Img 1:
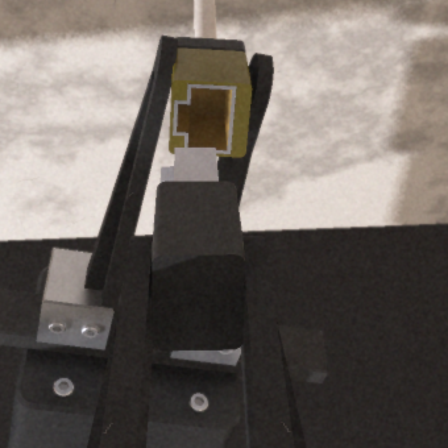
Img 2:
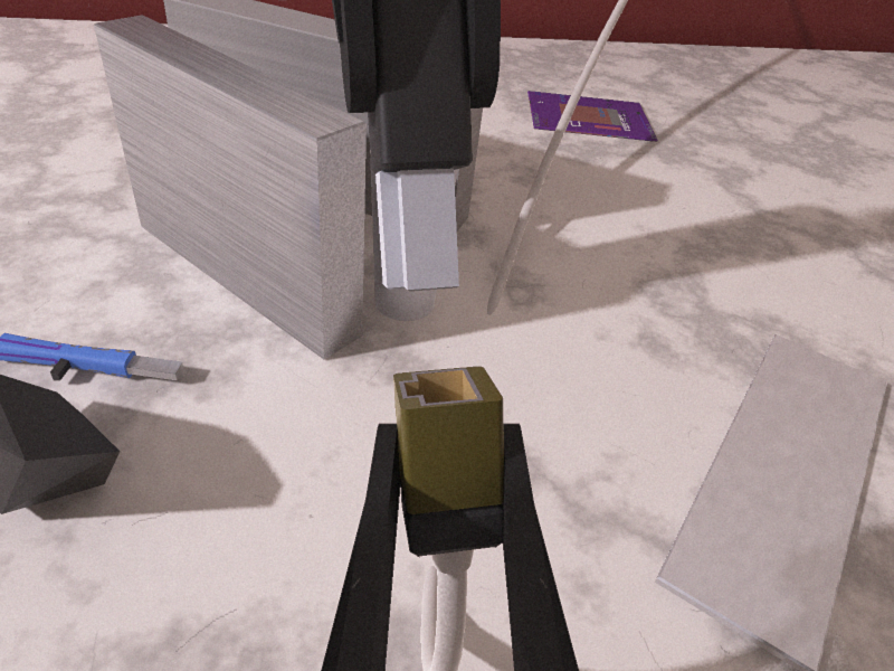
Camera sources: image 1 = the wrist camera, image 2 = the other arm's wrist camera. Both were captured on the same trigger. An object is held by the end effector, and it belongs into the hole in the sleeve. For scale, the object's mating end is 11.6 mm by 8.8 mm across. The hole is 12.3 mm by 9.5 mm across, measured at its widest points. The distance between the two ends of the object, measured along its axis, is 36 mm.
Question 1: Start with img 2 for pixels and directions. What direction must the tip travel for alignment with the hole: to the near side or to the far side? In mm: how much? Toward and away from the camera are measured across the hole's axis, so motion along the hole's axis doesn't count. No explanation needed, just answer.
Far side, 3.6 mm
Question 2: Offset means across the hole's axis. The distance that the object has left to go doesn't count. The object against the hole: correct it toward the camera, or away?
away
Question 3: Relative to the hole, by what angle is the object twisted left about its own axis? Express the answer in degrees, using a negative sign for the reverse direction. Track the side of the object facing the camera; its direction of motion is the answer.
-3
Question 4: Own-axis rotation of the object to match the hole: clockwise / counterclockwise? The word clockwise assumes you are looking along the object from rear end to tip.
Clockwise
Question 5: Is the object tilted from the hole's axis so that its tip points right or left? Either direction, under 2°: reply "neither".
neither
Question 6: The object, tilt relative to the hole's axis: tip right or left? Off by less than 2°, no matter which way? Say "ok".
ok
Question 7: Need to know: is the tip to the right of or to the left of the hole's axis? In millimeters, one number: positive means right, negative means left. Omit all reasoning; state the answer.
-2.1
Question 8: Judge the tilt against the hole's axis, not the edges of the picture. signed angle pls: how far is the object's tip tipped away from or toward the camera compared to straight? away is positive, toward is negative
-5°
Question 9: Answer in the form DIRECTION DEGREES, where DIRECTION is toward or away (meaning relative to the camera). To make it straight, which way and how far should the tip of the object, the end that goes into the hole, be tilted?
away 5
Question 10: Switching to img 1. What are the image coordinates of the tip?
[195, 179]
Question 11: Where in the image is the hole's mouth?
[209, 119]
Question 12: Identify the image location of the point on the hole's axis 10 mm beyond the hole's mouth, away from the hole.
[210, 145]
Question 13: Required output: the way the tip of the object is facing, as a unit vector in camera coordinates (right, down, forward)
[-0.05, -0.35, 0.94]
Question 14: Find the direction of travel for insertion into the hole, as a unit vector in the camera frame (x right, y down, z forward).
[-0.04, -0.43, 0.90]
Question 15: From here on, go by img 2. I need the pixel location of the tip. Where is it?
[425, 284]
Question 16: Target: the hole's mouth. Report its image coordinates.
[445, 386]
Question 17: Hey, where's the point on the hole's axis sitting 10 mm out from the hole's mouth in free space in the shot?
[442, 320]
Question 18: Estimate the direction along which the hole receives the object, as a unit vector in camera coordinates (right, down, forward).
[0.04, 0.96, 0.28]
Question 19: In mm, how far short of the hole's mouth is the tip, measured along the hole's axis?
16.0 mm
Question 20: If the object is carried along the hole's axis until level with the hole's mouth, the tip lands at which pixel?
[431, 395]
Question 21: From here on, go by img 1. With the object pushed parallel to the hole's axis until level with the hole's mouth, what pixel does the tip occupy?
[194, 135]
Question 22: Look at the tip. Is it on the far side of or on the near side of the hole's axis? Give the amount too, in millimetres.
Far side, 3.1 mm
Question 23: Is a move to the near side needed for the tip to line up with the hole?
Yes
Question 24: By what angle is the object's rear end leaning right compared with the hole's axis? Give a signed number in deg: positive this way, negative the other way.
1
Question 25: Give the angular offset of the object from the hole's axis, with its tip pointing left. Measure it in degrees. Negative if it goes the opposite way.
1
